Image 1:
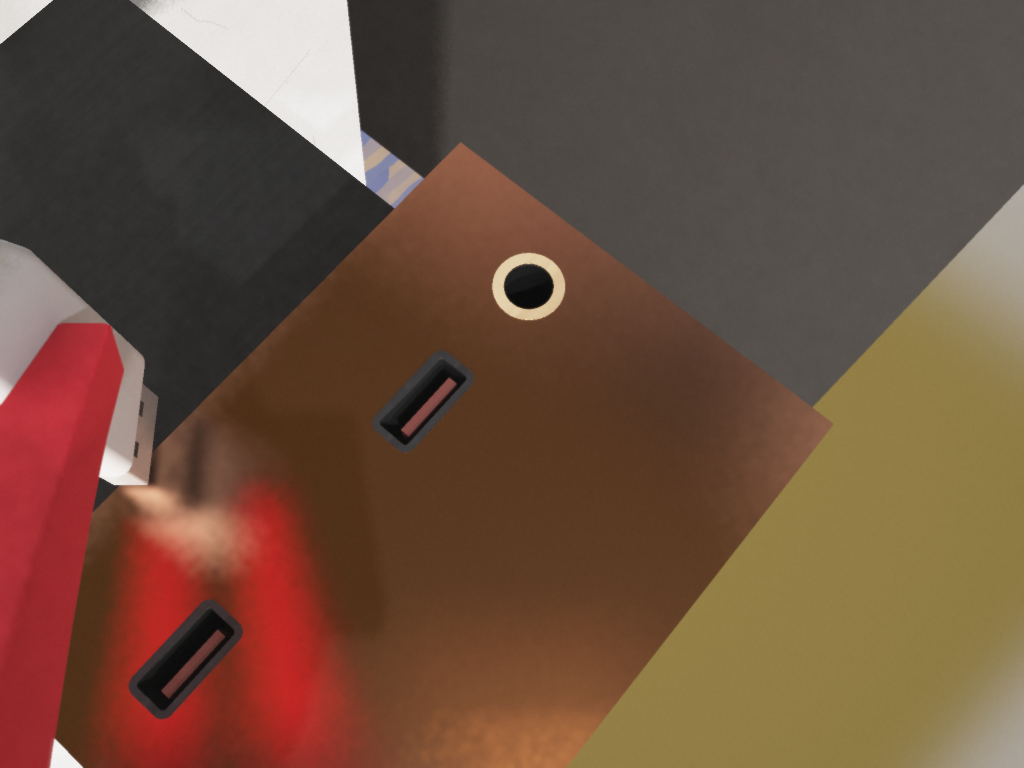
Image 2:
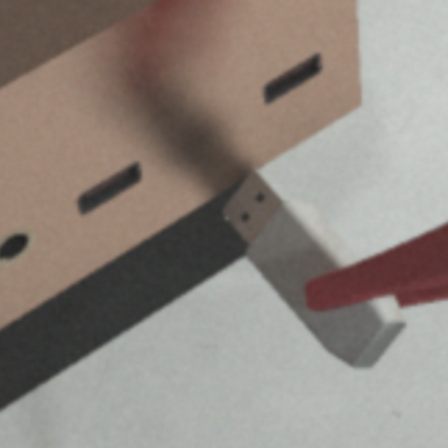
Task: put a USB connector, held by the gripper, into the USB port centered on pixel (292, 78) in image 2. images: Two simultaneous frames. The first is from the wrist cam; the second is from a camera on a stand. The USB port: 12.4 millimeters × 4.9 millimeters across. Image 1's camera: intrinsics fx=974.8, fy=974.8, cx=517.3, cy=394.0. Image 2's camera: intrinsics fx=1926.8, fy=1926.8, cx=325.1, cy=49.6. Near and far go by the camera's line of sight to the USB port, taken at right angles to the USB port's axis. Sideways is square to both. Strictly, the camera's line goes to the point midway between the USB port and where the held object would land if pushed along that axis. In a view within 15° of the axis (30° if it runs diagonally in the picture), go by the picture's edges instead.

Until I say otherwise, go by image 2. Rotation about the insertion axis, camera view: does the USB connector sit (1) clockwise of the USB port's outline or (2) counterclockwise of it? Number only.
2
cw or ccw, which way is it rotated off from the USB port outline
ccw
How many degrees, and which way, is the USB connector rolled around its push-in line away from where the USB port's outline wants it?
40° counterclockwise.
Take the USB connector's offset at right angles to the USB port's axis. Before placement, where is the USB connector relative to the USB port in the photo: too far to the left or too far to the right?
It's too far to the left.
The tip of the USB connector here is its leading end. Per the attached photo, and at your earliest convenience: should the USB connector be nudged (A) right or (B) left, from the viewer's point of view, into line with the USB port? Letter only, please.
A
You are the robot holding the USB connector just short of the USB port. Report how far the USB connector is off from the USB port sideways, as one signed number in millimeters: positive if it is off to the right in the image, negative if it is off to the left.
-23 mm
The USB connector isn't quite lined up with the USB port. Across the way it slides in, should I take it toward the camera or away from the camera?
toward
